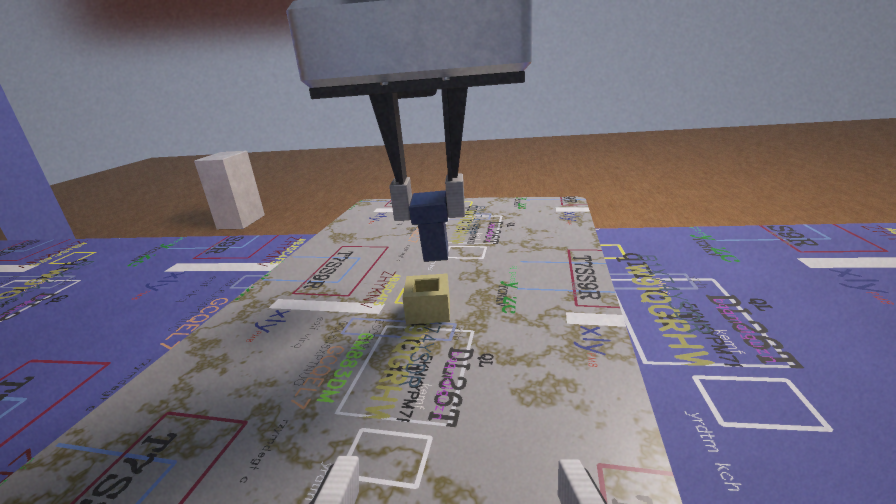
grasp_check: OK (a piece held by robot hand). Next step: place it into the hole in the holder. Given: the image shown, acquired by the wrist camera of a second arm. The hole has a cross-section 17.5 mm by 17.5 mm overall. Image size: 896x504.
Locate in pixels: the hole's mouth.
(426, 284)

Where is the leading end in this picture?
(436, 255)

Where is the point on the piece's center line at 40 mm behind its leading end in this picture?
(428, 202)

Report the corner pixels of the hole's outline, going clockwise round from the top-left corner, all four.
(414, 279), (438, 278), (438, 290), (412, 291)

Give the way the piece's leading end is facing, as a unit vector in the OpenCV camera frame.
[0.11, 0.87, 0.47]

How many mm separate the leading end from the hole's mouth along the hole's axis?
19.7 mm

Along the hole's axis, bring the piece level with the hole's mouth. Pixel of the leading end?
(438, 280)

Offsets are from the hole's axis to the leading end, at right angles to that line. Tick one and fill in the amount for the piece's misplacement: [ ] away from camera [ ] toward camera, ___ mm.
Away from camera, 4.0 mm

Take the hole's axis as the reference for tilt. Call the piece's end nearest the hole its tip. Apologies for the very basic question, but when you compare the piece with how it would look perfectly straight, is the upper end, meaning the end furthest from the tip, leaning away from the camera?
No

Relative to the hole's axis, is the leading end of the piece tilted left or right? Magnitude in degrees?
Right, 2 degrees

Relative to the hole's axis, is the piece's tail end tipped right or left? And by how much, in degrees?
Left, 2 degrees
